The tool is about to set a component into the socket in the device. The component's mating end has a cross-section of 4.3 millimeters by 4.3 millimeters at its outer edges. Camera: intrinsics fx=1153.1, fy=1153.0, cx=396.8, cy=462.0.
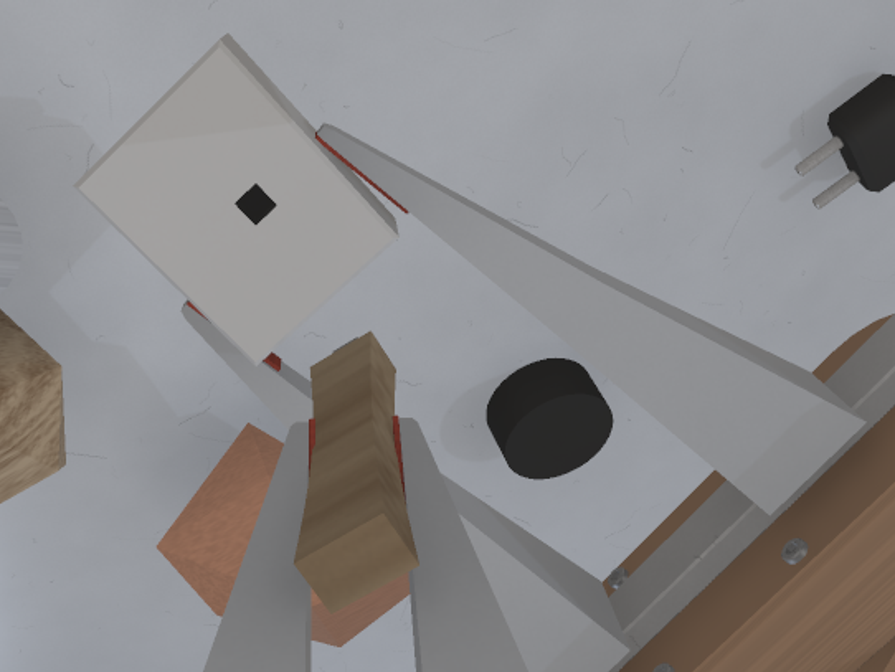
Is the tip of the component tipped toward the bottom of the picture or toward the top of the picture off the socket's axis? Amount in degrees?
0.2 degrees up

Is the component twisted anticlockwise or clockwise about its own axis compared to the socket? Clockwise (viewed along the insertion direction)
clockwise

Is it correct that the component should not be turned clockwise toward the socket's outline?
Yes

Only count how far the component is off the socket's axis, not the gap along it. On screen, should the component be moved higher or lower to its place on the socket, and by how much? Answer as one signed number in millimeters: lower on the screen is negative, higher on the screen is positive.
+18 mm

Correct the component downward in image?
No

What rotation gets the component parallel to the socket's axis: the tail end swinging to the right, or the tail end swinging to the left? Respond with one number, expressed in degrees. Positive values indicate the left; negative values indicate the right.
-0.3

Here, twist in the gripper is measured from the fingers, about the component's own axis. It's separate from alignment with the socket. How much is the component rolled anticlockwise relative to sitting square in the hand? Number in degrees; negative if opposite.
30.2

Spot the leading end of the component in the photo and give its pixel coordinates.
(352, 355)

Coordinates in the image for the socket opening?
(255, 204)

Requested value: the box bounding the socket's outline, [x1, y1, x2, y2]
[234, 182, 277, 225]

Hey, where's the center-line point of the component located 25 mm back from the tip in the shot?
(354, 417)

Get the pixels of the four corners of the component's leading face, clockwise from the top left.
(332, 350), (357, 336), (372, 359), (348, 374)

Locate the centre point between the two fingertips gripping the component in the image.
(354, 433)

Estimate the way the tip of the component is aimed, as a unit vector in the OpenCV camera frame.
[-0.04, -0.41, 0.91]

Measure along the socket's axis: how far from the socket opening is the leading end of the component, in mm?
Hard to tell from nearly end-on: probably 11 to 32 mm. A side view would settle it.

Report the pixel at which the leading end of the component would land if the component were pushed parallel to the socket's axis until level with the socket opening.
(351, 309)
